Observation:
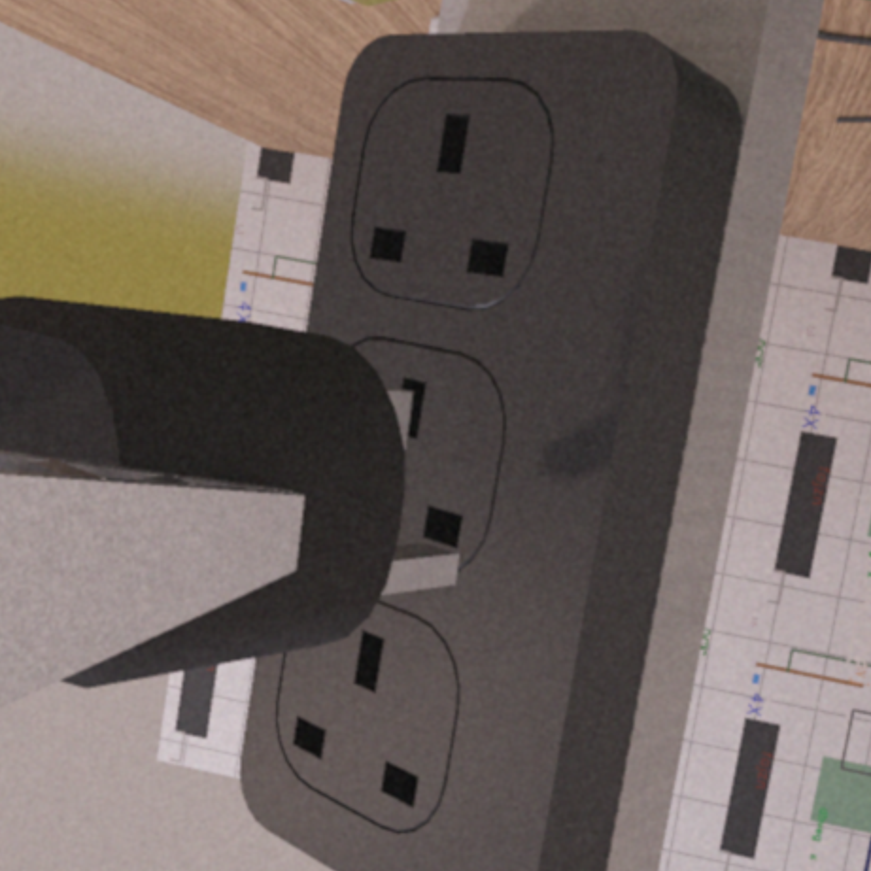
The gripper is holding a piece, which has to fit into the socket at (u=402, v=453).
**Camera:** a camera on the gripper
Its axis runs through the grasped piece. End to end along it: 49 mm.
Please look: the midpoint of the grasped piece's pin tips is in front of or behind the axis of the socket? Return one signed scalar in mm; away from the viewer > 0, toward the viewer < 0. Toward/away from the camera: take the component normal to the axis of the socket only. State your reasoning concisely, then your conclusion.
Tip at (394, 474), socket at (402, 453)
Gap along the axis ≈ 21.4 mm
Pushed straight in, it lands at (498, 475)
Its miss has a component of 96.0 px toward the viewer
Scale that way ≈ 4.76 px/mm
Offset = 96.0 / 4.76 = 20.2 mm
So: -20.2

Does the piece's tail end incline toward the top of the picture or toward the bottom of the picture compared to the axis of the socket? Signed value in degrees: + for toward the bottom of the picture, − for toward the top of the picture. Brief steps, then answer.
Tip at (394, 474)
20 mm back along its center line: (265, 478)
If it were straight, that would be at (271, 473)
The difference has a component of 4.3 px toward the bottom of the picture
At about 8.41 px/mm, that's 4.3 / 8.41 = 0.5 mm
Its tail end leans asin(0.5 / 20) = 1° that way, so its tip points toward the top of the picture
So: 1

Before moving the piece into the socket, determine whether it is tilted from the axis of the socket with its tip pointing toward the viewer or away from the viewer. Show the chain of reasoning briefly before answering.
If it were straight, the piece would be seen about 46° from end-on
It's seen about 48° from end-on
Its tail end leans 48 - 46 = 2° away from the viewer, so its tip points toward the viewer
So: toward

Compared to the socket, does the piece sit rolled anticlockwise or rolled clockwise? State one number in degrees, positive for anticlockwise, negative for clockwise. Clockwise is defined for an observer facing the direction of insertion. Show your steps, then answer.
Across its tip, its midline runs from (384, 558) to (405, 390)
Matched to the socket, that would run from (383, 557) to (406, 390)
So it's rolled about 1° anticlockwise
So: 1

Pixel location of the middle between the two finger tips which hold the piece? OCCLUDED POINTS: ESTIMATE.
(140, 476)

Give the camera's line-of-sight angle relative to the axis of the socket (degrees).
45 degrees

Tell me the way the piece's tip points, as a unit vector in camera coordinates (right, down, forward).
[0.58, 0.00, 0.82]
